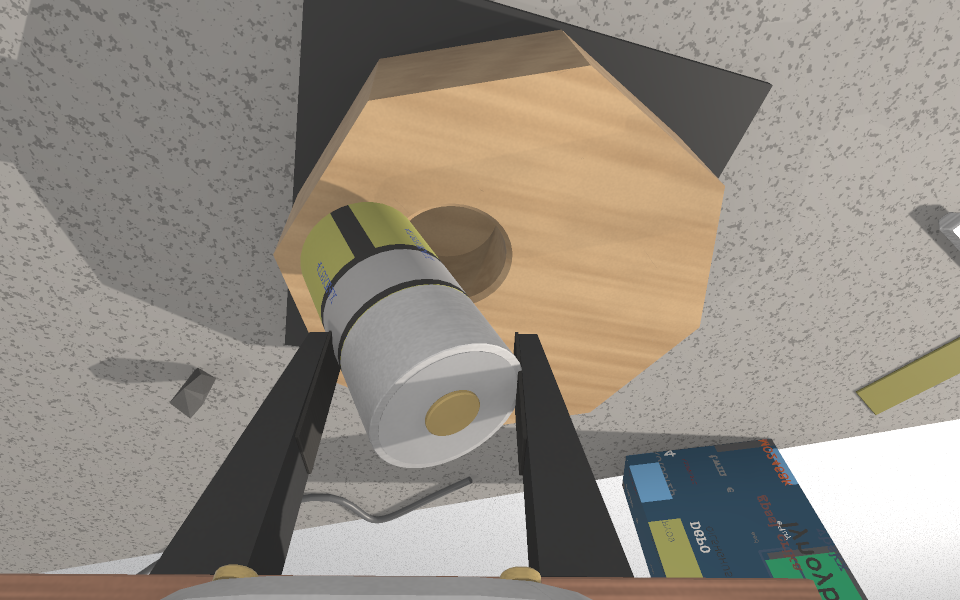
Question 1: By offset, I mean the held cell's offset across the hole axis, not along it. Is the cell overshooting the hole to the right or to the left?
left
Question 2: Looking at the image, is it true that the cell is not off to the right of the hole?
Yes
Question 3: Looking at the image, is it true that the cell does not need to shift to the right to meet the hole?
No
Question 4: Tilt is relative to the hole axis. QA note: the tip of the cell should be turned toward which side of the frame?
Right
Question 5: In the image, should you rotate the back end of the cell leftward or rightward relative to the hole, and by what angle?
Leftward, 22°
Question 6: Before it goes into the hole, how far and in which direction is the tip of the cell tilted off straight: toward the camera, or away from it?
3° away from the camera
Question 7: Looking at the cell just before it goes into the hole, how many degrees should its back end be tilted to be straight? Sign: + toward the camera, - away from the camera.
-3°
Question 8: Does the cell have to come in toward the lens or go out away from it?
out
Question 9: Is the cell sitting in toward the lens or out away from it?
in
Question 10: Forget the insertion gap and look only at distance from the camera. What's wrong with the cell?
Too close to the camera.
